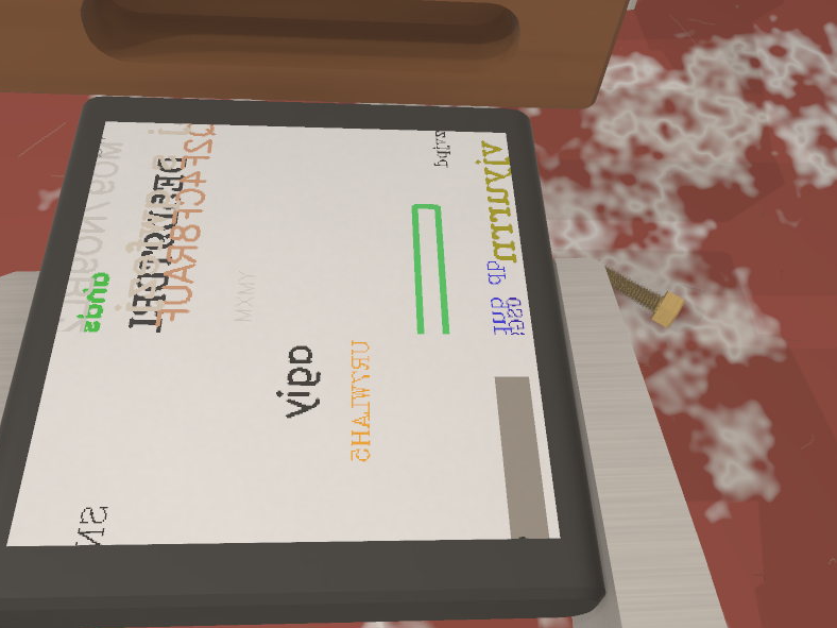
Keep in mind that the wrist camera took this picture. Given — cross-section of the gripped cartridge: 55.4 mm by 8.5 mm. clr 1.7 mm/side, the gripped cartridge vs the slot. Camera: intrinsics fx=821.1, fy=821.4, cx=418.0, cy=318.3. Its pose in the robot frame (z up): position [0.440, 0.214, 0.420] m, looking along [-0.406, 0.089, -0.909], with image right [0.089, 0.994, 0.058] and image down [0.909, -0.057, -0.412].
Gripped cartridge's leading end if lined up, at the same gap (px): (301,120)
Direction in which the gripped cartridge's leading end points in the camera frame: [-0.04, -0.84, 0.54]
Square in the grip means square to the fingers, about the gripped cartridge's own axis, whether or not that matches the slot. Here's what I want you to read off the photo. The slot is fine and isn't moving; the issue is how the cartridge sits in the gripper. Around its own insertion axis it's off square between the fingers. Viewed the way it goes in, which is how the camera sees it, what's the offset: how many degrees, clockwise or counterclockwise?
4 degrees clockwise
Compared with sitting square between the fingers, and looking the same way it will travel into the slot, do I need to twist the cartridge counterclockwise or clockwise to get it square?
counterclockwise
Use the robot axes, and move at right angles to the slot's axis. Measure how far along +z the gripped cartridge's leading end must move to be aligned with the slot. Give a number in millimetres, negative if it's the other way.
+0.5
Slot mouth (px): (306,33)
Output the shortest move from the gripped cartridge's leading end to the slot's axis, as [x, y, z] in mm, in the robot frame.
[-0.1, -1.3, 0.5]
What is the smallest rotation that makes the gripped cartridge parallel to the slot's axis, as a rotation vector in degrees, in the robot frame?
[0, 0, 0]
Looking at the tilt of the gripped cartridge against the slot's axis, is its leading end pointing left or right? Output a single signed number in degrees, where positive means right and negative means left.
0
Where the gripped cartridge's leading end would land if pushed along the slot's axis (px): (315,36)
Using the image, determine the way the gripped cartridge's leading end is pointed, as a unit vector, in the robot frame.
[-0.99, 0.06, -0.15]
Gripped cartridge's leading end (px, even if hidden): (312,123)
